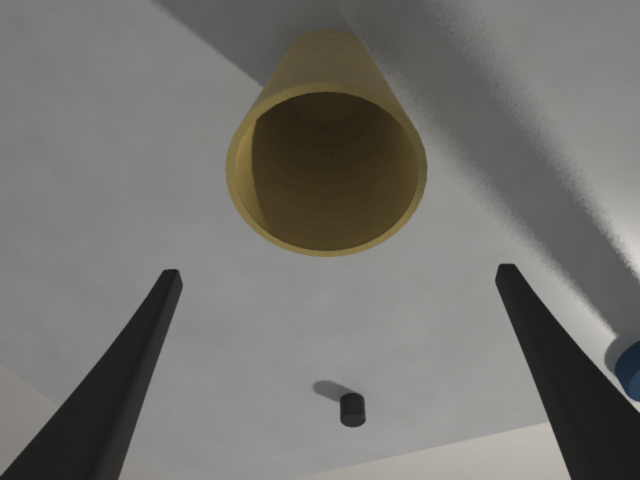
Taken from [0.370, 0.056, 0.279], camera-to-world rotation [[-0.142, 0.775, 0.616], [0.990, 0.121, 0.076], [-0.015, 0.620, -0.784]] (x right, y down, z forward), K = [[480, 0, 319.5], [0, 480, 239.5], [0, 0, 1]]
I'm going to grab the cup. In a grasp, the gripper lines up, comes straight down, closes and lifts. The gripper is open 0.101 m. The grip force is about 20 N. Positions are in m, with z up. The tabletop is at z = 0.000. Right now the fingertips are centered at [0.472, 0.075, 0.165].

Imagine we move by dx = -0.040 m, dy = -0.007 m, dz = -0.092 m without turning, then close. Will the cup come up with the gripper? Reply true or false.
false

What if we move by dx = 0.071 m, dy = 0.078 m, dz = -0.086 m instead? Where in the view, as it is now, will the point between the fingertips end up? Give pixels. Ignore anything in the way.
[450, 278]

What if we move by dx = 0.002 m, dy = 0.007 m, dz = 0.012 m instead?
[359, 309]

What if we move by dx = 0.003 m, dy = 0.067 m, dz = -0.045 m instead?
[496, 223]

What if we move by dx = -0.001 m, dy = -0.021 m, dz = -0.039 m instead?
[281, 197]
